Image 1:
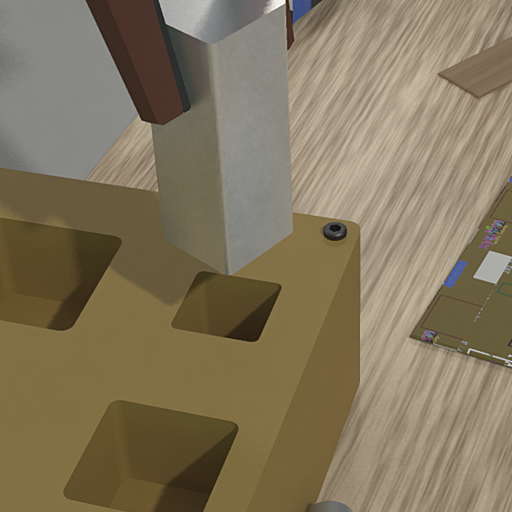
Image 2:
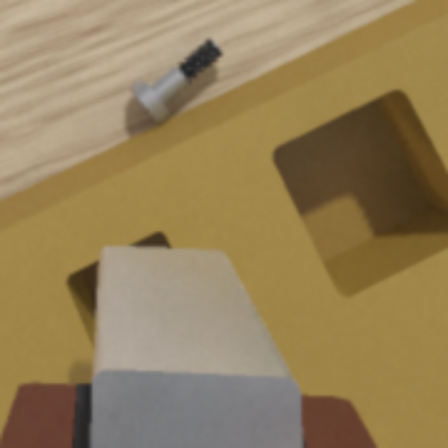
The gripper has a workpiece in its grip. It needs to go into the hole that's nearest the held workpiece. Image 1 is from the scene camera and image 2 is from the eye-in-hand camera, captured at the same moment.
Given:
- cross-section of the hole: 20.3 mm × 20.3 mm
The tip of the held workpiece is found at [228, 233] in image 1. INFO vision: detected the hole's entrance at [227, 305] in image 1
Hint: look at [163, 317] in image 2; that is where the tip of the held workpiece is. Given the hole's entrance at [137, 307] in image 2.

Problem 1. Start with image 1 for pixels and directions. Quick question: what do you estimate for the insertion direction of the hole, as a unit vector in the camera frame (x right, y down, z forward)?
[0.05, 0.74, 0.67]
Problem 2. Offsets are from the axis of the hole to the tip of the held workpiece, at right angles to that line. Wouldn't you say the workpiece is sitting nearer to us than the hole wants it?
Yes
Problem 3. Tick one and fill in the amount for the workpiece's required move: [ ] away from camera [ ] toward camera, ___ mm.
Away from camera, 6 mm
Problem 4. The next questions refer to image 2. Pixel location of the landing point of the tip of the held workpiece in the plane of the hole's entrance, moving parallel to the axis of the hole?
[155, 275]
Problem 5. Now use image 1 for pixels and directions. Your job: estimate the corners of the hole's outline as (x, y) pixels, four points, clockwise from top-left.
[198, 270], [283, 284], [257, 343], [168, 327]
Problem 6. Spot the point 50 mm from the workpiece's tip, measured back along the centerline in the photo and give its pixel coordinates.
[213, 21]
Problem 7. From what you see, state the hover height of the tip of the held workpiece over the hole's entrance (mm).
25 mm
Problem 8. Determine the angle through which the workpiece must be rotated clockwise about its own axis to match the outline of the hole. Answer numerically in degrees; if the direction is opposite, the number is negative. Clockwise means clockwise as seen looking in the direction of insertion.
-26.5
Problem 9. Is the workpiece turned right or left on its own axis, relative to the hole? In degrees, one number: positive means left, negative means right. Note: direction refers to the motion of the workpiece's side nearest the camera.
+26.5
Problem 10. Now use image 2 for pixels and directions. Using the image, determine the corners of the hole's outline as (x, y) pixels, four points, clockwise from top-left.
[63, 277], [163, 228], [212, 338], [110, 389]
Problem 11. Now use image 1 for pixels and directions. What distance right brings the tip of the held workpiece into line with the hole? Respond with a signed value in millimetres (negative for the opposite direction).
-1
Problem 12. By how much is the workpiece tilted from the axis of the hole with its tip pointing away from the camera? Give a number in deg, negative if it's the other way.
0.0
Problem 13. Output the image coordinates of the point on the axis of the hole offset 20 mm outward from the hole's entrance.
[221, 235]
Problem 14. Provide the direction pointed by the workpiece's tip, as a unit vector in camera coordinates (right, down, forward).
[0.05, 0.74, 0.67]
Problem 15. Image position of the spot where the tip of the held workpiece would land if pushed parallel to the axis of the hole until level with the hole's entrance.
[234, 323]
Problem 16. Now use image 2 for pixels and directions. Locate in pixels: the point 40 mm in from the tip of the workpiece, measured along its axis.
[184, 429]
